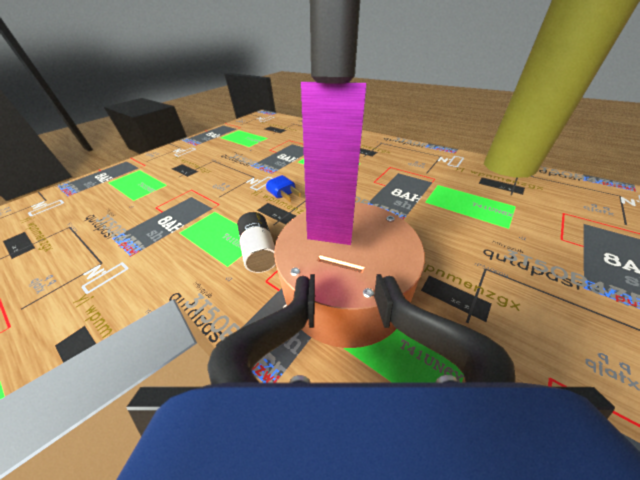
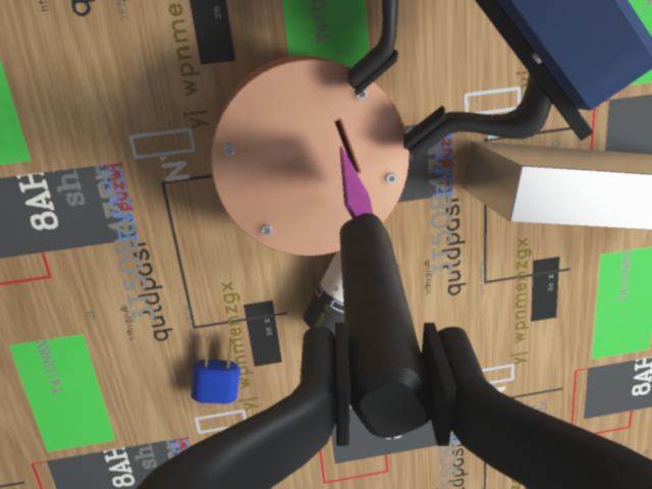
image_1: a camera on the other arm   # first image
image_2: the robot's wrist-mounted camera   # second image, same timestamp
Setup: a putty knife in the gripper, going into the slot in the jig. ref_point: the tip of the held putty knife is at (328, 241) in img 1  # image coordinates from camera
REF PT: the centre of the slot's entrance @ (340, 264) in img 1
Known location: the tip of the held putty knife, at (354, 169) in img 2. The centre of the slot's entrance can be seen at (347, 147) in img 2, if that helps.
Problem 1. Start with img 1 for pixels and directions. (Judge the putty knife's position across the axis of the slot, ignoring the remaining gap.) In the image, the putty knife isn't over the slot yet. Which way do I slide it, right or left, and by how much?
Right, 6.2 mm
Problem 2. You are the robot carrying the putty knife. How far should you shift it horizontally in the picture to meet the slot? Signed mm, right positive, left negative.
+6.2 mm
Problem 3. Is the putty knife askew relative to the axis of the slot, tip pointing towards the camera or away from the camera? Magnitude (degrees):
Towards, 8°
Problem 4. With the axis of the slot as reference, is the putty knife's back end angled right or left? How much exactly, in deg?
Right, 2°
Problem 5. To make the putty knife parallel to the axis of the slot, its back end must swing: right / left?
Left
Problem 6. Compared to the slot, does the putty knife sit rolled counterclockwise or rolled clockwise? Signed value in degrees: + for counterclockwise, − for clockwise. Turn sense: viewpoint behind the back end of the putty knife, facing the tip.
9
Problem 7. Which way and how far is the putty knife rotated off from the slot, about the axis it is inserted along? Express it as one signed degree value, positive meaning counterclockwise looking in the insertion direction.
+9°
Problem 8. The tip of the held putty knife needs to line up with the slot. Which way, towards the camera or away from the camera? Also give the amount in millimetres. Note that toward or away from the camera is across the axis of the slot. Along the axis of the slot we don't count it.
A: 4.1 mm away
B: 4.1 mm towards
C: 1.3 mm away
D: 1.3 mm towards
B
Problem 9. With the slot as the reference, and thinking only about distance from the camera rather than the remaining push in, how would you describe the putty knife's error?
Further from the camera than the target
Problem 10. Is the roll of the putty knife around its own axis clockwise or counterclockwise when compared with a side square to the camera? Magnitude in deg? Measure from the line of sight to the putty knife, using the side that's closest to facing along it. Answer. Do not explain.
Clockwise, 11°
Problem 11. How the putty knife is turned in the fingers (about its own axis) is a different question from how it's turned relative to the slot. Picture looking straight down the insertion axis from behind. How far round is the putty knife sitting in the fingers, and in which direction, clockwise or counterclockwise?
30° counterclockwise
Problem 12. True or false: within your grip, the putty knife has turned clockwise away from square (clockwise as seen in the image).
False
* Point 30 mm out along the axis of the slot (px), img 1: (340, 223)
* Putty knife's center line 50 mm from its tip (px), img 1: (331, 147)
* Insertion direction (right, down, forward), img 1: [0.05, 0.73, 0.69]
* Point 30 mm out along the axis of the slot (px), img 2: (359, 161)
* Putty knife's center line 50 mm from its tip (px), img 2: (360, 209)
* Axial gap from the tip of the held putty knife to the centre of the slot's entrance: 13.9 mm
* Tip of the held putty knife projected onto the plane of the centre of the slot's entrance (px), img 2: (348, 163)
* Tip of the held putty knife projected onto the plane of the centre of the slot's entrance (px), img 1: (329, 258)
